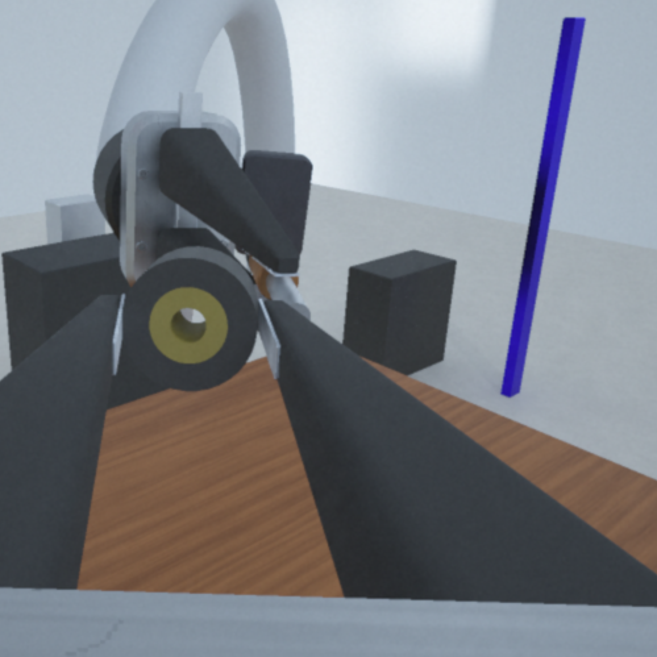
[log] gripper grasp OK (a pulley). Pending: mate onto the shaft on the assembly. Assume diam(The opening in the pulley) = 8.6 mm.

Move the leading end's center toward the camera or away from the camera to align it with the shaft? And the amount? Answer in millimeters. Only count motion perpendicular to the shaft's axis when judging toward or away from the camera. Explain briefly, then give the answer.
Leading end at [196, 307], shaft at [296, 316]
Gap along the axis ≈ 3.6 mm
Pushed straight on, it lands at [195, 302]
Its miss has a component of 43.6 px toward the camera
Scale that way ≈ 3.46 px/mm
Offset = 43.6 / 3.46 = 12.6 mm
Final answer: 12.6 mm away
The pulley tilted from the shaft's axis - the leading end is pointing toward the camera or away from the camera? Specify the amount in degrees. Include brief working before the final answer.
Leading end at [196, 307]
20 mm back along its center line: [188, 325]
If it were straight, that would be at [199, 334]
The difference has a component of 11.7 px toward the camera
At about 3.93 px/mm, that's 11.7 / 3.93 = 3.0 mm
Its rear end leans asin(3.0 / 20) = 9° that way, so its leading end points away from the camera
Final answer: 9° away
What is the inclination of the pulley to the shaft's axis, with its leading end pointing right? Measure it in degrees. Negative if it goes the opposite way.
5
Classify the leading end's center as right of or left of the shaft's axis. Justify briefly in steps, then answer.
Leading end at [196, 307], shaft at [296, 316]
Gap along the axis ≈ 3.6 mm
Pushed straight on, it lands at [195, 302]
Its miss has a component of 91.3 px left
Scale that way ≈ 3.7 px/mm
Offset = 91.3 / 3.7 = 24.7 mm
Final answer: Left
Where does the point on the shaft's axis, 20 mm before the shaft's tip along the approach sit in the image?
[310, 344]
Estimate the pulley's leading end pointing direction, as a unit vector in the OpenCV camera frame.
[0.14, -0.19, 0.97]
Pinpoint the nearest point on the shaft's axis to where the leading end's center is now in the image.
[298, 321]
